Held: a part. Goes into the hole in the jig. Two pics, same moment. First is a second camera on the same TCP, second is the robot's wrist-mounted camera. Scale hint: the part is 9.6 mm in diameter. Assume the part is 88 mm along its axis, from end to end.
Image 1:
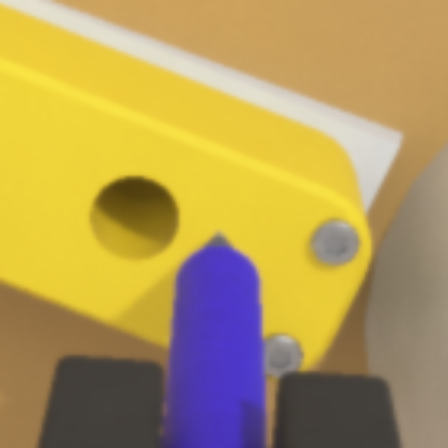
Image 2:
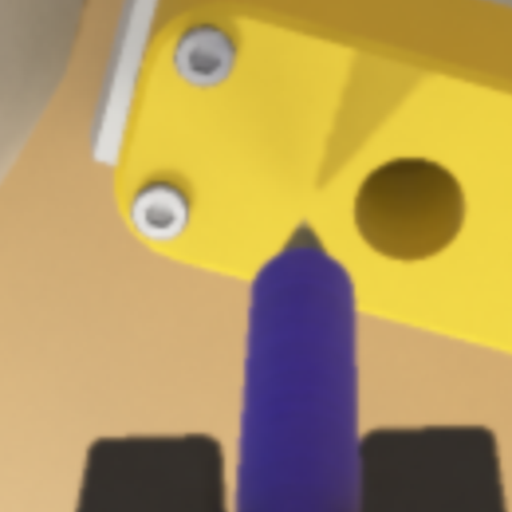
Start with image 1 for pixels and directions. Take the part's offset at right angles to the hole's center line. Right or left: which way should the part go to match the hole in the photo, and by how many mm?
Left, 10.4 mm
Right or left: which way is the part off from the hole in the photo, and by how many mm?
Right, 10.4 mm
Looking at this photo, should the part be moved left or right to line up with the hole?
It should be moved left.
